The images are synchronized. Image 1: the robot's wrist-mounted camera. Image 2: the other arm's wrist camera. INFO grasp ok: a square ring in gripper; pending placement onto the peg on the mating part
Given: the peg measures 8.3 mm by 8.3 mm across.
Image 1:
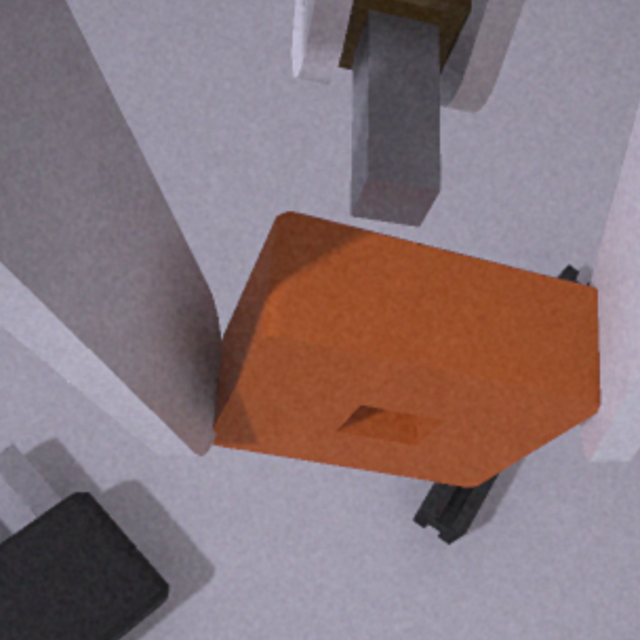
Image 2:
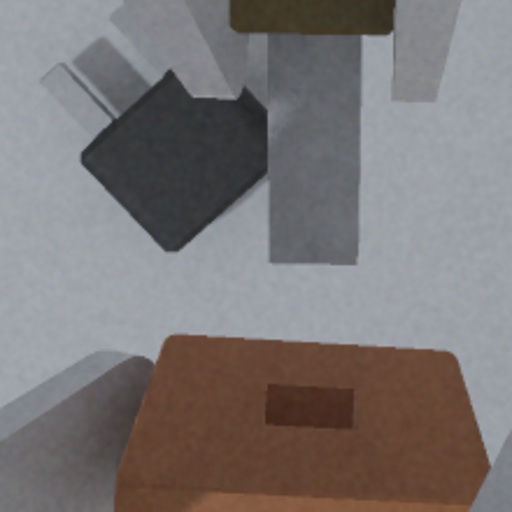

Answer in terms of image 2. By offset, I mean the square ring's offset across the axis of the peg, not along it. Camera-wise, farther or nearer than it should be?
Nearer

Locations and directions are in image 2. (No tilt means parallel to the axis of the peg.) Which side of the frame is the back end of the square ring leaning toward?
Left

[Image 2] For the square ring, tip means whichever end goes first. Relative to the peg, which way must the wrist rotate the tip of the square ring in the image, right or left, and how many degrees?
Left, 3.9 degrees
